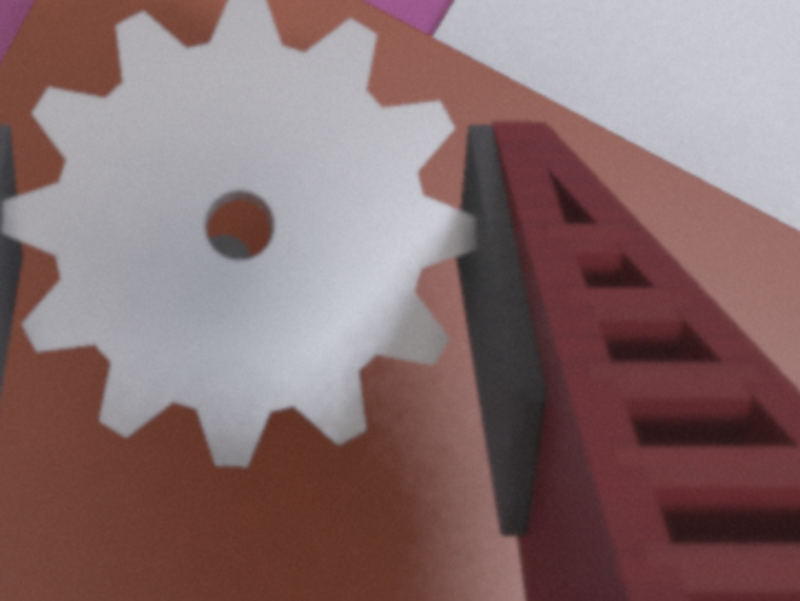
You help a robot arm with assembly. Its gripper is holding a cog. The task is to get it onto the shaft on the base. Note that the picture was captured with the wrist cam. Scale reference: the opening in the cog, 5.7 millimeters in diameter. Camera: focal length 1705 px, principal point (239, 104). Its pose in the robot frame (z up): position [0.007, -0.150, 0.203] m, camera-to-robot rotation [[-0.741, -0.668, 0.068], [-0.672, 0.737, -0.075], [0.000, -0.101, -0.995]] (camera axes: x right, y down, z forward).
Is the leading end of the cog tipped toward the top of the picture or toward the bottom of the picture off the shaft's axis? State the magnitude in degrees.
0°
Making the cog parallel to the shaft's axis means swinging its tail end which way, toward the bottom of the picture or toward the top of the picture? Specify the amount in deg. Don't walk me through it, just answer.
0°
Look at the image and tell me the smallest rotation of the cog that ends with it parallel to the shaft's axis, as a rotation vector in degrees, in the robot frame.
[0, 0, 0]
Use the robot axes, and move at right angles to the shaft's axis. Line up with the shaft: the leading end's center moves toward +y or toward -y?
+y
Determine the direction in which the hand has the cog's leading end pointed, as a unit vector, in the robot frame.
[0.00, 0.00, -1.00]
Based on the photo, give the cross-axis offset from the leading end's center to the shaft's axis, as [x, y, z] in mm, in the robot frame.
[-0.9, 3.1, 0.0]
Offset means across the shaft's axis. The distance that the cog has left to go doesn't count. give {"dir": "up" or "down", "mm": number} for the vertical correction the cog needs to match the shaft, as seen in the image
{"dir": "down", "mm": 2.9}
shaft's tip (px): (223, 263)
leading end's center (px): (238, 231)
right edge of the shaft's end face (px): (251, 263)
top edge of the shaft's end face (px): (223, 234)
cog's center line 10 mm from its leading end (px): (239, 228)
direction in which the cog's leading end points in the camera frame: [0.00, 0.10, 0.99]
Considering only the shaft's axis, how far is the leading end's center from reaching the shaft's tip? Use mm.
Unclear from nearly end-on: probably 0 to 13 mm. A look from the side would settle it.
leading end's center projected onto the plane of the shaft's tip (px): (238, 231)
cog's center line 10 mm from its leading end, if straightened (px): (238, 228)
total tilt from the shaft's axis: 0°
